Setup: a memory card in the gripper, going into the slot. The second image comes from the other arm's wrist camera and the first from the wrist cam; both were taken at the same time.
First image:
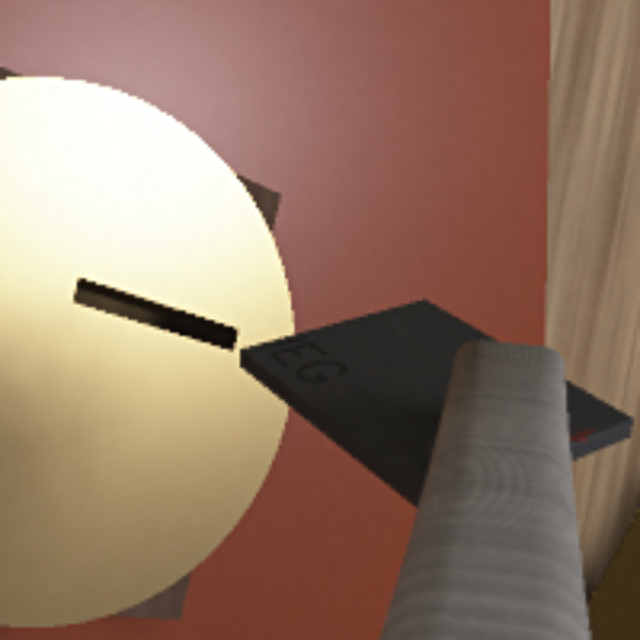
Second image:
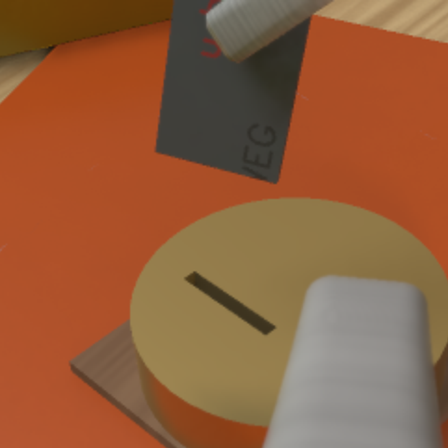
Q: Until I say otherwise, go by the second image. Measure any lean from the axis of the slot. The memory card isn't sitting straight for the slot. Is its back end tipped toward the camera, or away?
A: Away
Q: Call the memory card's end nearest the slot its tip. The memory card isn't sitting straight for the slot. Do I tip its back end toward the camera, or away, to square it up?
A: Toward
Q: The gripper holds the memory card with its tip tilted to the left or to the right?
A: The tip is tilted to the left.
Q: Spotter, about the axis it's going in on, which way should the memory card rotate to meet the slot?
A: Clockwise
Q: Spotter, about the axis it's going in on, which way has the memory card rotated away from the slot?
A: Counterclockwise
